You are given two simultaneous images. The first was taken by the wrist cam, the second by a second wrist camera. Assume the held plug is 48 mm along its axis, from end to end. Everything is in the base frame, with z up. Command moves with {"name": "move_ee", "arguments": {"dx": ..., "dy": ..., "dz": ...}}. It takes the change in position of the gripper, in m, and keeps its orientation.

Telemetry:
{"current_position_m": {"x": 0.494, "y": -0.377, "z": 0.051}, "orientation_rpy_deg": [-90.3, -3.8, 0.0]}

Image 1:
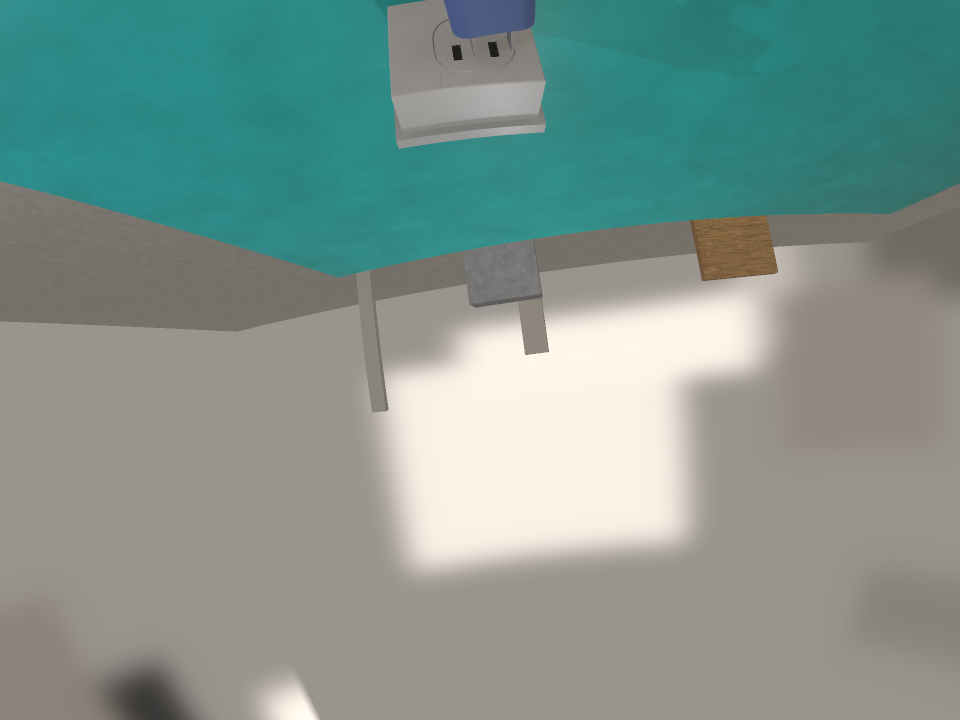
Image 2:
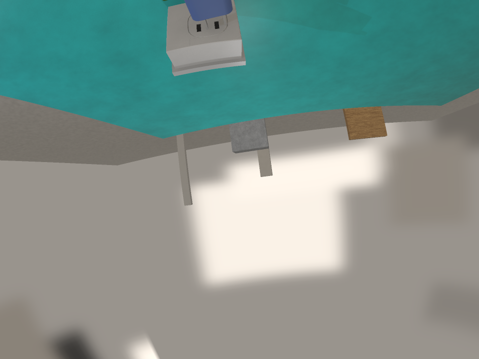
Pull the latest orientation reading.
[-90.3, -3.8, 0.0]
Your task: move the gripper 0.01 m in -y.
{"name": "move_ee", "arguments": {"dx": 0.000, "dy": -0.010, "dz": 0.000}}
